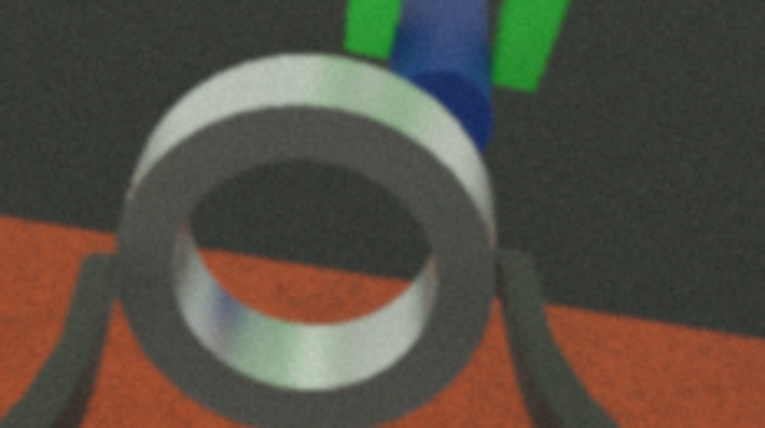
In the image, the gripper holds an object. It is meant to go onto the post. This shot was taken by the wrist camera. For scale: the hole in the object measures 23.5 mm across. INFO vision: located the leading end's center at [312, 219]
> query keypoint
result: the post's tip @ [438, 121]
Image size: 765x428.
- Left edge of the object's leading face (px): [133, 200]
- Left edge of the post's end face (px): [384, 115]
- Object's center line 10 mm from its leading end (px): [304, 274]
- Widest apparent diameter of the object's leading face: 362 px
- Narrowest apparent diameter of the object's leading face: 315 px
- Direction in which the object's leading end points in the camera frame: [0.07, -0.35, 0.93]
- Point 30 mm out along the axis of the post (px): [435, 238]
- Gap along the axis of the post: 27.6 mm
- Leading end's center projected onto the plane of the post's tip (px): [330, 114]
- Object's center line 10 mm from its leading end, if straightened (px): [303, 265]
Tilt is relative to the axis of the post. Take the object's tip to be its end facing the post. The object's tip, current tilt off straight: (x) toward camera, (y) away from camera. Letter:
x
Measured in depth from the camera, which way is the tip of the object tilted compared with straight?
Toward the camera
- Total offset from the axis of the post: 11.7 mm
